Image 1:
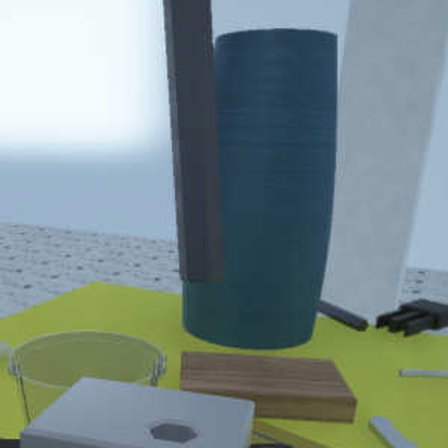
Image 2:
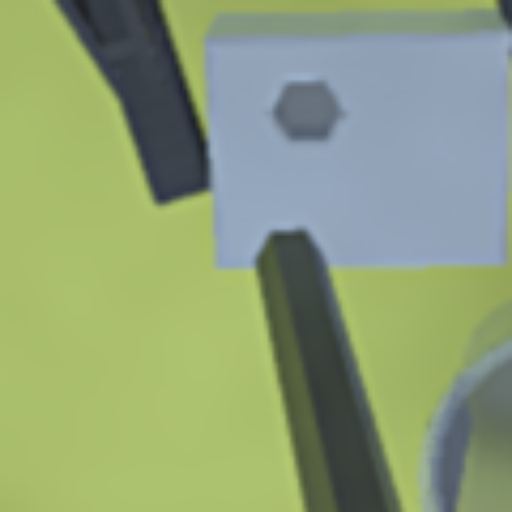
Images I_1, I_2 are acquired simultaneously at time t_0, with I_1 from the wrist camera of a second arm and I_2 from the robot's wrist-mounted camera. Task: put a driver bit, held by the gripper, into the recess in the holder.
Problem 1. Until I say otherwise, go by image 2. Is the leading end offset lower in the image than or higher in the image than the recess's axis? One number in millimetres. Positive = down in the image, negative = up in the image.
10

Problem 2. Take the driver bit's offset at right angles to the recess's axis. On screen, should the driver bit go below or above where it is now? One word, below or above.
above

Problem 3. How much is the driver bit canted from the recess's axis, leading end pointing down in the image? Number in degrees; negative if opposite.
-5

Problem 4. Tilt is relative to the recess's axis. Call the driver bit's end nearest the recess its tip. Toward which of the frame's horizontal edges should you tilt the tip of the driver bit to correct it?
Toward the bottom edge

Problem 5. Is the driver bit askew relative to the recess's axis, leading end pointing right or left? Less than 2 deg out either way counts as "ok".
Left

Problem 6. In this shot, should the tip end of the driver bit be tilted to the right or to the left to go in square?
It should be tilted to the right.
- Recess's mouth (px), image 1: (173, 430)
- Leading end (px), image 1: (202, 280)
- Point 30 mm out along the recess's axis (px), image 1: (186, 230)
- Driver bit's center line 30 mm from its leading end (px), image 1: (190, 77)
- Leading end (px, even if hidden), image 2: (289, 257)
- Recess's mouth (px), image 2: (306, 112)
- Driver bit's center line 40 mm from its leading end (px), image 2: (339, 453)
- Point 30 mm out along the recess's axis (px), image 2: (293, 185)
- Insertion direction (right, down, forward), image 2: [0.01, -0.37, 0.93]
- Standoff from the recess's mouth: 22 mm
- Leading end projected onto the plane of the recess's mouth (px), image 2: (299, 197)
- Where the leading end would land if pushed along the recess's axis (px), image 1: (192, 408)

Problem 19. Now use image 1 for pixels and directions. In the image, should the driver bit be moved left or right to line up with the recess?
Left

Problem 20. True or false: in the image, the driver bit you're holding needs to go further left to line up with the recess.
True
